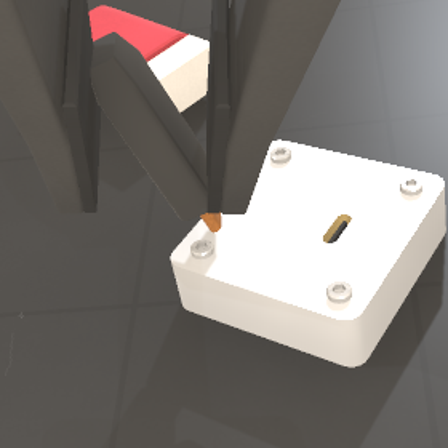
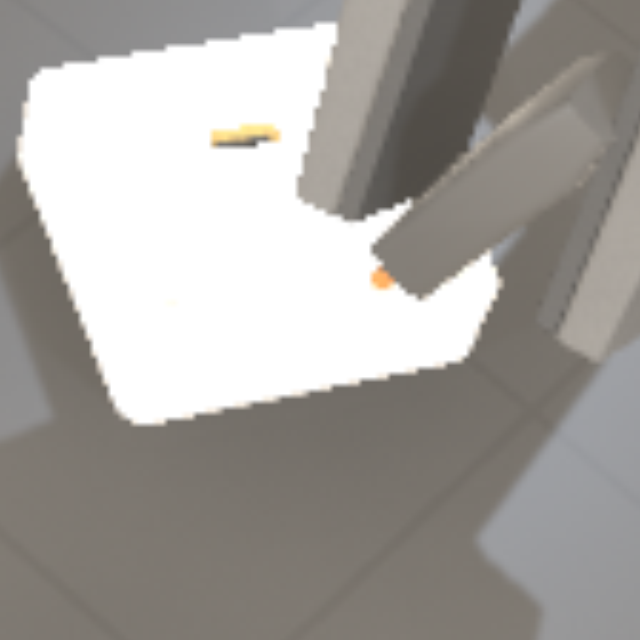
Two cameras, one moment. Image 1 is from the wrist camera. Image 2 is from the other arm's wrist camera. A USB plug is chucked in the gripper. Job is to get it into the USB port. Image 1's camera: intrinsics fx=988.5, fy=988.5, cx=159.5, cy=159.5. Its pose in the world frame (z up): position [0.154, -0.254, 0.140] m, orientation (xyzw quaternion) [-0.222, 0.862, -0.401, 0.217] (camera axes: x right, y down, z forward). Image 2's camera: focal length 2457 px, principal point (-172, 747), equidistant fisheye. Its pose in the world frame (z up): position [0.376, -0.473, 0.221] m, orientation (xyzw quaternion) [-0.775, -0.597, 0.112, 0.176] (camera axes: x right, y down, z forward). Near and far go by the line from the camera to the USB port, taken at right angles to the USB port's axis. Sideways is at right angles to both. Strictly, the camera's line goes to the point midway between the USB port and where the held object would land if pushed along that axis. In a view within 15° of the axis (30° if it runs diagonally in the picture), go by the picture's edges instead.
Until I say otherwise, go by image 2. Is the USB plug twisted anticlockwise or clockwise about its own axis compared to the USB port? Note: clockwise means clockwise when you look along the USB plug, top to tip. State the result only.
Anticlockwise
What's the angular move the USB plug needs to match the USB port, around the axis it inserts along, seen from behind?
34 degrees clockwise
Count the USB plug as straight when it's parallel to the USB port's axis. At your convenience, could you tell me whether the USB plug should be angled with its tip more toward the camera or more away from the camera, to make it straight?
Toward
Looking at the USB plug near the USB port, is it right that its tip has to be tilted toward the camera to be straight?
Yes
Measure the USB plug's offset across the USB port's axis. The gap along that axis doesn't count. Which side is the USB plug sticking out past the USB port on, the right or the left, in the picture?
right
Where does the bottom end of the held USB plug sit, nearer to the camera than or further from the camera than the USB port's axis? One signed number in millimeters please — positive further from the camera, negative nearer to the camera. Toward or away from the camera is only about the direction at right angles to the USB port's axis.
-12.4
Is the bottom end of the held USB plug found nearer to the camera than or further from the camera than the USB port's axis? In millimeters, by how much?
Nearer, 12.4 mm
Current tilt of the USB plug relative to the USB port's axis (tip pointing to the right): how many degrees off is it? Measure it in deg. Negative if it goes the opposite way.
-17
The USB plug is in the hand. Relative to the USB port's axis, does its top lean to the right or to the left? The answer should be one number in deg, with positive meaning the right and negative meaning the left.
17
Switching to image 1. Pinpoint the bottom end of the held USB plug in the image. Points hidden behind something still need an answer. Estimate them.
(216, 218)
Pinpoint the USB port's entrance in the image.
(337, 228)
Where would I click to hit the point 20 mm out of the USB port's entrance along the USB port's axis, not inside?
(326, 145)
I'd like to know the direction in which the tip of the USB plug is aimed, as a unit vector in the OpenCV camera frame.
[0.49, 0.71, 0.51]
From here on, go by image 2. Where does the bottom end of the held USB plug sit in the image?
(394, 266)
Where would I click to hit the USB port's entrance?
(244, 136)
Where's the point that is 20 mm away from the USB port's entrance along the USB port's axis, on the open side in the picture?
(278, 19)
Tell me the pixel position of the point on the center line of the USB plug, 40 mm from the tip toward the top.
(592, 110)
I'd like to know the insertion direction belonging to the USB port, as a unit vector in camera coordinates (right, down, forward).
[-0.04, 0.41, 0.91]
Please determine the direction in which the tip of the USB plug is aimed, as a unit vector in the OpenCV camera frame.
[-0.26, 0.20, 0.94]
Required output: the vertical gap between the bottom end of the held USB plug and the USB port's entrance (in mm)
2.6 mm
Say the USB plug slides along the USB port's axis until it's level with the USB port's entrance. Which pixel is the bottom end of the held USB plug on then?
(389, 279)
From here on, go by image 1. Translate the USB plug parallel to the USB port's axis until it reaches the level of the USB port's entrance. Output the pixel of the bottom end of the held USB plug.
(218, 228)
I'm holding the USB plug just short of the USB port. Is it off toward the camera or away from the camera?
It's off away from the camera.
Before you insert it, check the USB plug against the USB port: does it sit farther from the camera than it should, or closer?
Farther
